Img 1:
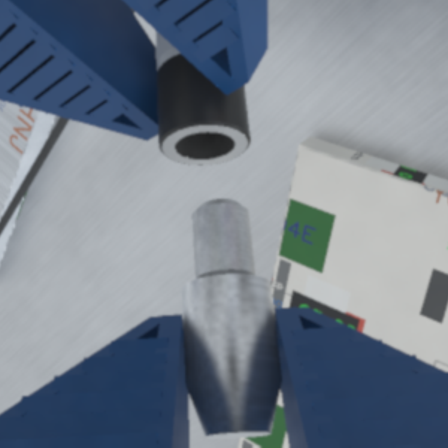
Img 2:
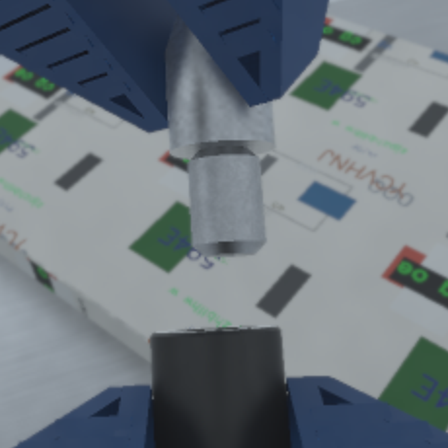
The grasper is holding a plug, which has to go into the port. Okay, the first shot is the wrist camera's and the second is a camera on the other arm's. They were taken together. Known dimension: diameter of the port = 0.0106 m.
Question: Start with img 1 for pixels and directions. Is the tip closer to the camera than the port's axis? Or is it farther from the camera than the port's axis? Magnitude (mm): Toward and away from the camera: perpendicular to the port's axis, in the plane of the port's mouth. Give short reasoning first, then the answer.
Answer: Img 1: tip at (219, 206), port at (204, 146)
Img 2: tip at (230, 255), port at (215, 329)
Let g be the gap along the axis, d the offset away from img 1's camera, and s the offset to the right in img 1
s ≈ 1.8 mm
In img 1 it looks 10.6 mm out along the axis: 0.89 g + 0.46 d = 10.6
In img 2 it looks 2.6 mm across the axis (right is positive): 0.68 d - 0.73 s = 2.6
Solving: g = 8.9 mm, d = 5.8 mm
Answer: farther, 5.8 mm

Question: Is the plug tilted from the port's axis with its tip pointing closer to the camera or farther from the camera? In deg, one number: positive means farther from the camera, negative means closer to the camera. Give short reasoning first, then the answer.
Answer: If it were straight, the plug would be seen about 68° from end-on
It's seen about 68° from end-on
Its tail end leans 68 - 68 = 0°
Answer: 0
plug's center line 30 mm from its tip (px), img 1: (234, 395)
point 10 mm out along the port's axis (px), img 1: (208, 199)
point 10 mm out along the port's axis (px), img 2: (210, 246)
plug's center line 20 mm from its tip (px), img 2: (219, 107)
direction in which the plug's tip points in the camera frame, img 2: [0.05, 0.96, -0.29]
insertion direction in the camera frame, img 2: [0.05, 0.96, -0.29]
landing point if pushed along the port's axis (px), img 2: (235, 327)
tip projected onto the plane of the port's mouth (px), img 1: (216, 159)

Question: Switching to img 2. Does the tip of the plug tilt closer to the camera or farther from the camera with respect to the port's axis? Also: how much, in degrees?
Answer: 0°
